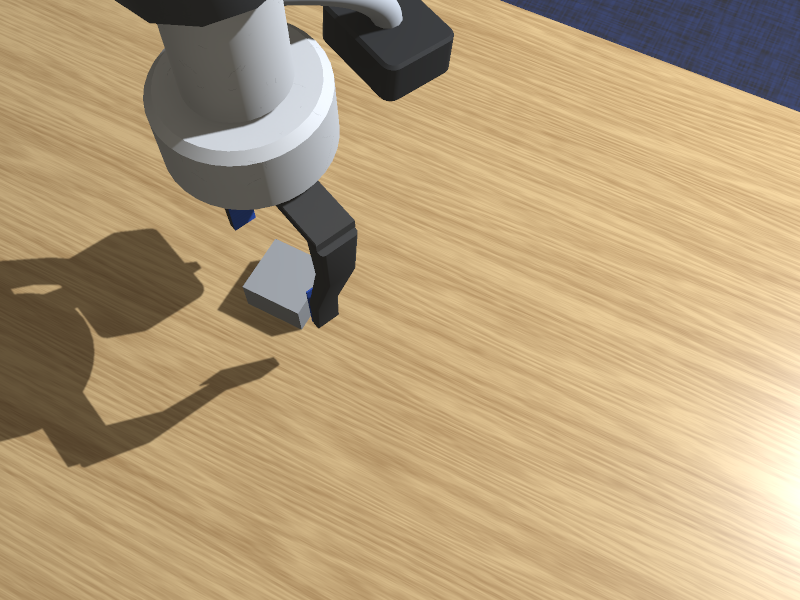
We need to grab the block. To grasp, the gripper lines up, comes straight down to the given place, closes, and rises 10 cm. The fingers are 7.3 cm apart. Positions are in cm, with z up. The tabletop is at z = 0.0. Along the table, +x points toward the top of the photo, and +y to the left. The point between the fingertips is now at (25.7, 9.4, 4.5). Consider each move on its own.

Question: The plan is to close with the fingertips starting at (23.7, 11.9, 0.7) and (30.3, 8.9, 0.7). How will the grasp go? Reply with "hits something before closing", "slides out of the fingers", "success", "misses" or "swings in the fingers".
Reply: success

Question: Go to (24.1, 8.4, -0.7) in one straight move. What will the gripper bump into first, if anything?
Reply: The block

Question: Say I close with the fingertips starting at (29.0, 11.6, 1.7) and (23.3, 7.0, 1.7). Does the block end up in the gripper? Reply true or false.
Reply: true

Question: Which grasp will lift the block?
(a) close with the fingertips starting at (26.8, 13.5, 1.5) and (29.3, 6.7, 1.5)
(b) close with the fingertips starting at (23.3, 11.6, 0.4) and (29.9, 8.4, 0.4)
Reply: (b)

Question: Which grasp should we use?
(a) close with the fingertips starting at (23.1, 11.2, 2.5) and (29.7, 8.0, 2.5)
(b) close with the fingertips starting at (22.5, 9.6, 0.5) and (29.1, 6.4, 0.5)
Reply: (b)

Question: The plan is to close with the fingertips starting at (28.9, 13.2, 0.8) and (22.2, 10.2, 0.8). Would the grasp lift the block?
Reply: No.

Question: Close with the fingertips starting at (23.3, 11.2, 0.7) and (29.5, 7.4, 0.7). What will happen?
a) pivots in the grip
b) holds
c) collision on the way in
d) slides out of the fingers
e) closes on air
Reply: b

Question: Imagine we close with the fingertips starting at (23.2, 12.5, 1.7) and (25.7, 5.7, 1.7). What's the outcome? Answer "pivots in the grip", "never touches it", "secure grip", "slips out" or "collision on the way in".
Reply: slips out

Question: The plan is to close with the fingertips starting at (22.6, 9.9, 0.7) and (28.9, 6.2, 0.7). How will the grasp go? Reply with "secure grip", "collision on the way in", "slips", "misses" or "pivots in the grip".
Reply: secure grip
